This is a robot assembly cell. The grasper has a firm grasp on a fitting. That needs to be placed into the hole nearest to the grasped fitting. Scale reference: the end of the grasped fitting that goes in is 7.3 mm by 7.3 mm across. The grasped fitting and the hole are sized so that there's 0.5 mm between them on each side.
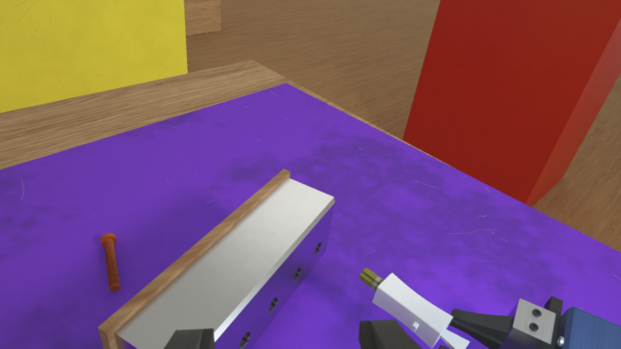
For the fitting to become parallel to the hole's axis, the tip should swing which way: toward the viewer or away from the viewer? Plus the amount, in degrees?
7° toward

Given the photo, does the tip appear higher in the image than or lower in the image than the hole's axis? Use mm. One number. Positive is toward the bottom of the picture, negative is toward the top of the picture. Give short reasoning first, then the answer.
Tip at (362, 272), hole at (317, 248)
Gap along the axis ≈ 29.3 mm
Pushed straight in, it lands at (317, 251)
Its miss has a component of 2.7 px toward the bottom of the picture
Scale that way ≈ 1.72 px/mm
Offset = 2.7 / 1.72 = 1.6 mm
Final answer: 1.6

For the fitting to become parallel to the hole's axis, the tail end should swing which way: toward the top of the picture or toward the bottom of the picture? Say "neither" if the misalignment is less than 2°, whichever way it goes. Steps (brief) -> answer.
Tip at (362, 272)
50 mm back along its center line: (440, 331)
If it were straight, that would be at (449, 314)
The difference has a component of 19.0 px toward the bottom of the picture
At about 1.97 px/mm, that's 19.0 / 1.97 = 9.6 mm
Its tail end leans asin(9.6 / 50) = 11° that way, so its tip points toward the top of the picture
Final answer: Up
